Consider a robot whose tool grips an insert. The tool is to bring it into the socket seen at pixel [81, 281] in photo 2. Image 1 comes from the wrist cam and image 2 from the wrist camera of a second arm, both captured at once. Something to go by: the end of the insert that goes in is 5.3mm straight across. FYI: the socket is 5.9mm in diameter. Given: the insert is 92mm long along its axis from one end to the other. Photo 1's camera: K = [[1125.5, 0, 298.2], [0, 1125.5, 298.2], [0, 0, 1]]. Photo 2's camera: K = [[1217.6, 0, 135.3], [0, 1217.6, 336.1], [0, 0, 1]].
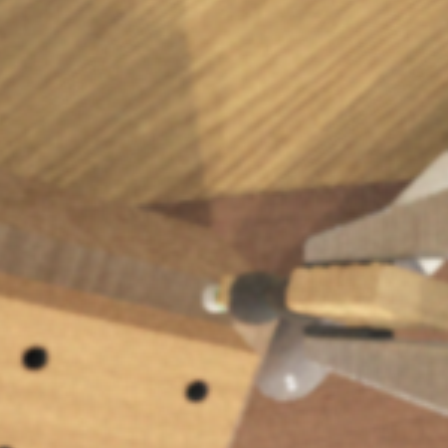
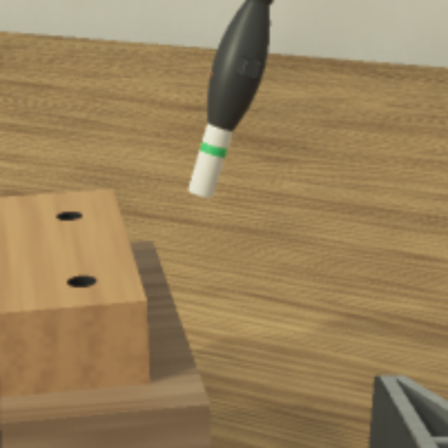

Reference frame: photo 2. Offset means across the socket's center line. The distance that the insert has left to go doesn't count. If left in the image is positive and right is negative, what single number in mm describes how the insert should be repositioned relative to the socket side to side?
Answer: +25 mm

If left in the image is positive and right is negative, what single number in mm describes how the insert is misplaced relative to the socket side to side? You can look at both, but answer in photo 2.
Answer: -25 mm

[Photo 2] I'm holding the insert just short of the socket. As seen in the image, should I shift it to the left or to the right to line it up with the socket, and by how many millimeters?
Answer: To the left, 25 mm

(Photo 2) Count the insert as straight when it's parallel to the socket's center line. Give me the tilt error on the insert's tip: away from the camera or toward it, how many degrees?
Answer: Toward the camera, 8°

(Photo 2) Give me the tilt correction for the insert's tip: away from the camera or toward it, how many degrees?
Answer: Away from the camera, 8°

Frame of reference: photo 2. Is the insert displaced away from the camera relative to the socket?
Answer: Yes

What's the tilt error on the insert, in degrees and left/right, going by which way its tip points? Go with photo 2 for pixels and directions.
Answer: 18° left

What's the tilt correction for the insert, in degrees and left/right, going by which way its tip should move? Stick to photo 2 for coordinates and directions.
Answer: 18° right
